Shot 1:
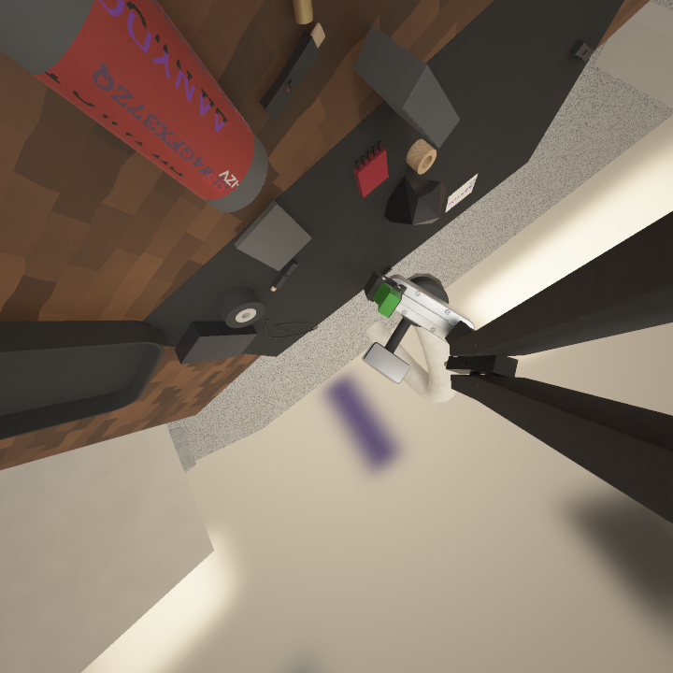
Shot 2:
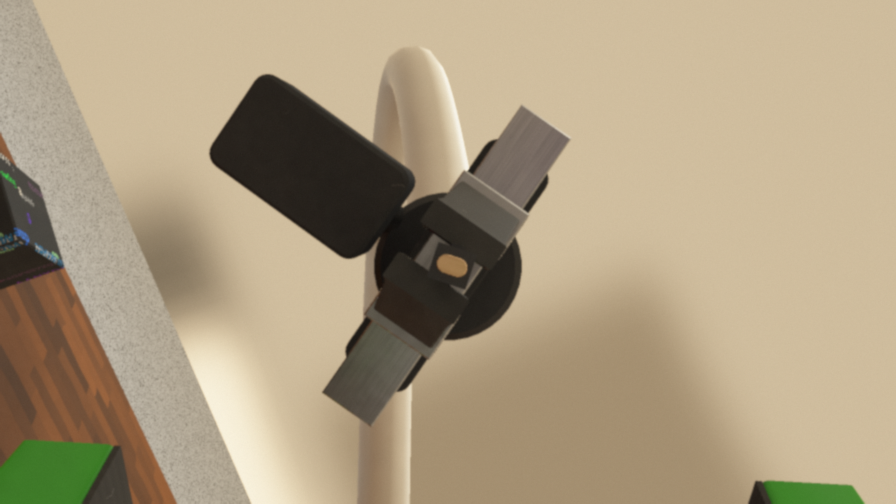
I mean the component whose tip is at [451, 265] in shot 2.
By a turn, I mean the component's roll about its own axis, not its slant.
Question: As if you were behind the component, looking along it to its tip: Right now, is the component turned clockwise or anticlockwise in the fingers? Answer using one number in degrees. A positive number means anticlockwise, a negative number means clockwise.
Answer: -16
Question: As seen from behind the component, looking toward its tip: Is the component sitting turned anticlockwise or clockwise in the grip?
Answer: Clockwise
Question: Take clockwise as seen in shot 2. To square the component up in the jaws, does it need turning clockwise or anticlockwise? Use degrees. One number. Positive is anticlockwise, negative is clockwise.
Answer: -16
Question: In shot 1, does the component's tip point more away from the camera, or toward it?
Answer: Away
